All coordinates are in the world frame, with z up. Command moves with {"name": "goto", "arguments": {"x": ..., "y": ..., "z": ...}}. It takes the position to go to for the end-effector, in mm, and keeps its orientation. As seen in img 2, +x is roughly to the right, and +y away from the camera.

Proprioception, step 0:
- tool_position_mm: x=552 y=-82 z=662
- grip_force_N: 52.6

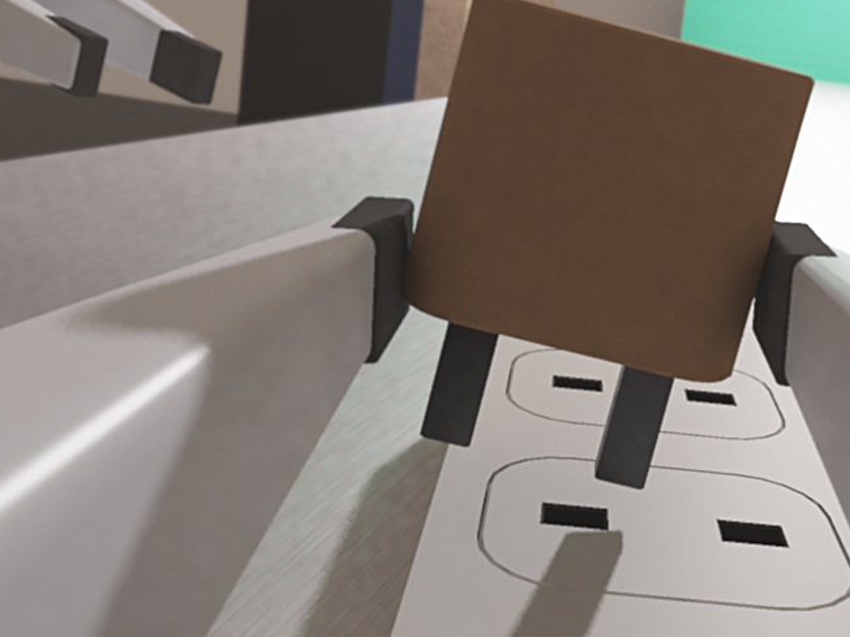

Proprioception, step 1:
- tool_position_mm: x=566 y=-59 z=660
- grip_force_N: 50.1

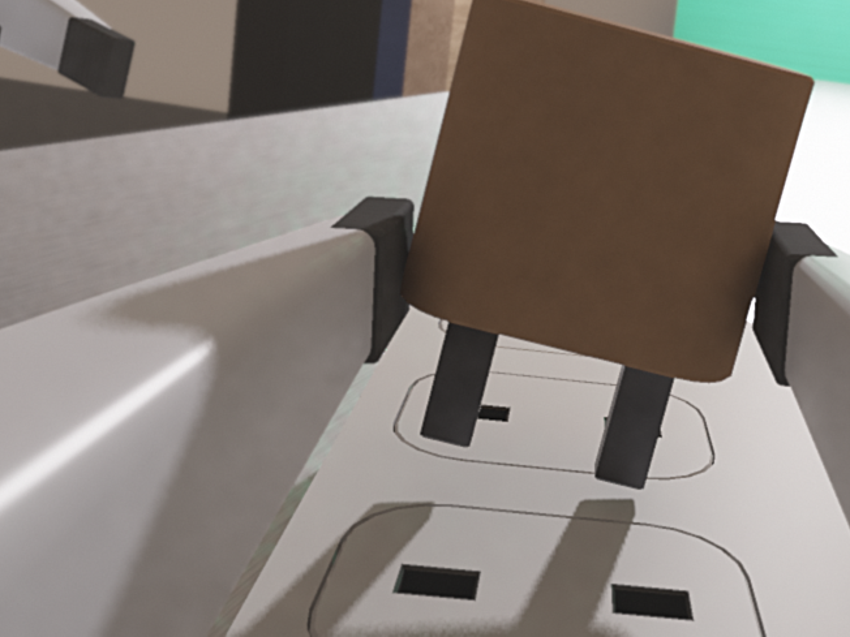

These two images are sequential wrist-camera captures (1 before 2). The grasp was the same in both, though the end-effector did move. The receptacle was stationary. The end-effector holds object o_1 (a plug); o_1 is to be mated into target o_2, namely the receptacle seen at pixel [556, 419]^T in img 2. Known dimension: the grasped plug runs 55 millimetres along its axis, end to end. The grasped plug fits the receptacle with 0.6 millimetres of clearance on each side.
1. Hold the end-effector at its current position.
{"name": "goto", "arguments": {"x": 566, "y": -59, "z": 660}}
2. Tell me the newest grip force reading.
50.1 N
